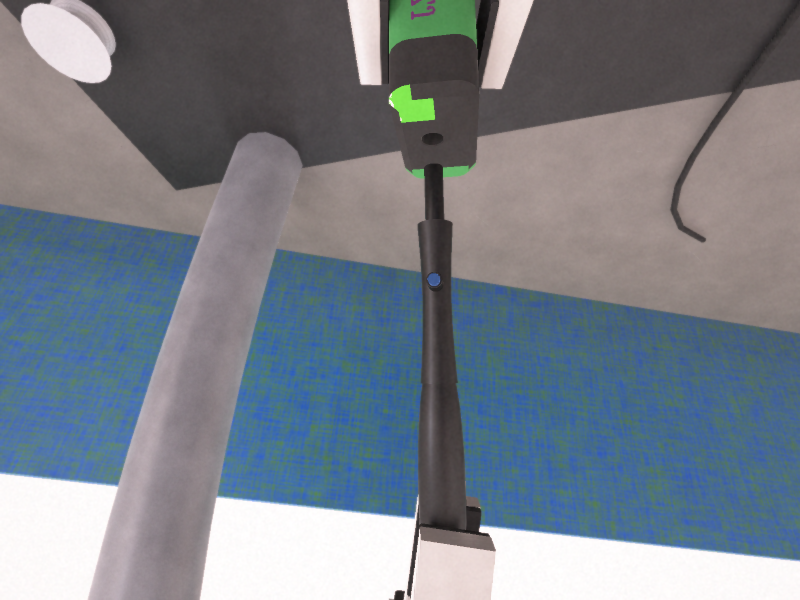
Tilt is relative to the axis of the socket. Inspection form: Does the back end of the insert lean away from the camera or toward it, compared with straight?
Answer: The back end leans 5° away from the camera.

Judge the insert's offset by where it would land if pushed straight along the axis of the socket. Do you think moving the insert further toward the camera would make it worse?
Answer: No
